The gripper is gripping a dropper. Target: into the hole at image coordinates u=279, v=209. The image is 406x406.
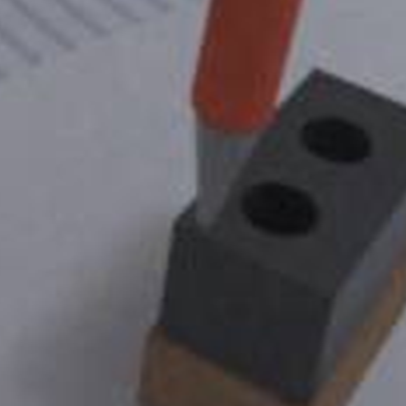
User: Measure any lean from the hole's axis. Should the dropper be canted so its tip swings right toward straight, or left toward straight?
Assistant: Right
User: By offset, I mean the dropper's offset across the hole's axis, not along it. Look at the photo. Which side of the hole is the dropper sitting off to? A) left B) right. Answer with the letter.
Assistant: A
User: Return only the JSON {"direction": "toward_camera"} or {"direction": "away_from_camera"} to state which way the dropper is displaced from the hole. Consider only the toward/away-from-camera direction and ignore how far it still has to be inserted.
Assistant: {"direction": "toward_camera"}
